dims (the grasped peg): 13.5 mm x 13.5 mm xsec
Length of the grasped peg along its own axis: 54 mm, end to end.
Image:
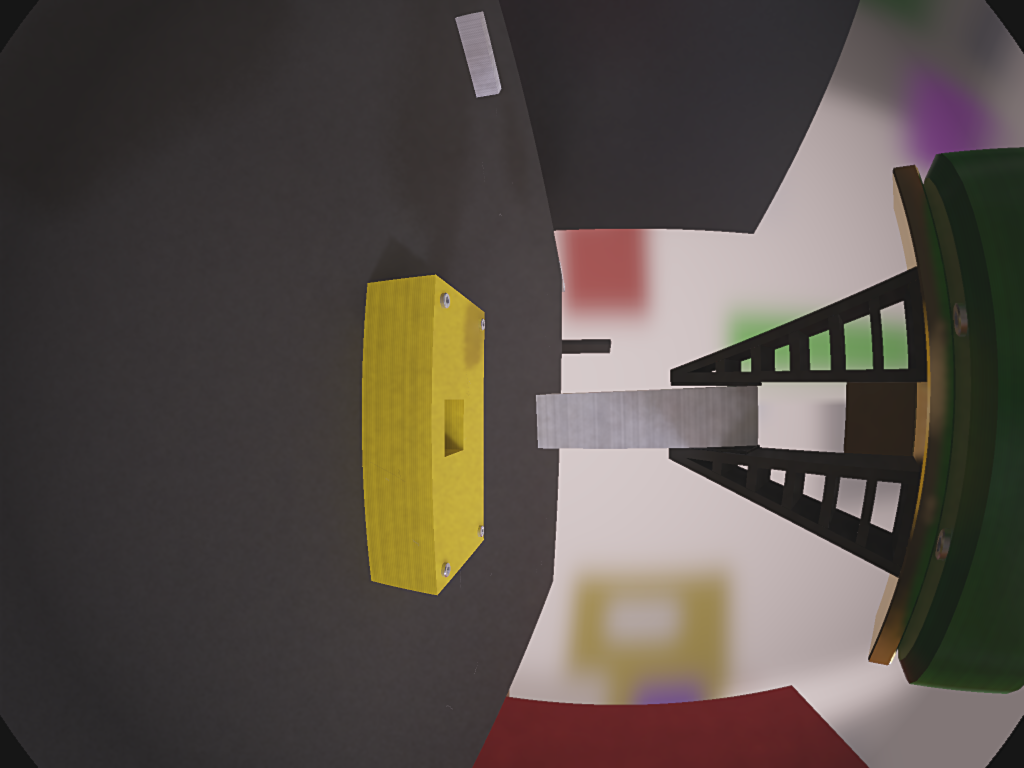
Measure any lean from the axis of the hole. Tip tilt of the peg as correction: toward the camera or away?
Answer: As correction, the tip should be tilted 13° toward the camera.
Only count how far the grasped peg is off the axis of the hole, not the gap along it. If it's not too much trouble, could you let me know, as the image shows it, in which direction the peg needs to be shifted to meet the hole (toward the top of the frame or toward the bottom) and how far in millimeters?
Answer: Toward the bottom of the frame, 2.5 mm
